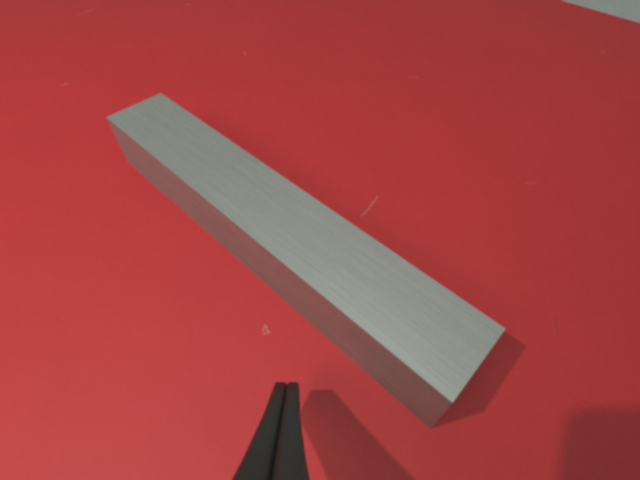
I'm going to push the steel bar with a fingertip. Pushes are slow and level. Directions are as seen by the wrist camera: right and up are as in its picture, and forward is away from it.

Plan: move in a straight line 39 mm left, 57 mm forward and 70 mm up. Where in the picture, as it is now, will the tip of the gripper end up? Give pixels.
(212, 194)

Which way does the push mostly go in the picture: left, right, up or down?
up

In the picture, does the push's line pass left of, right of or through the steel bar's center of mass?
Left of it

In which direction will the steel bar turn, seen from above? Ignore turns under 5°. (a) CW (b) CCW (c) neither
a

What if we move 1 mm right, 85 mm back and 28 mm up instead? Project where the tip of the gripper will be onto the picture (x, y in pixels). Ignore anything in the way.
(219, 457)
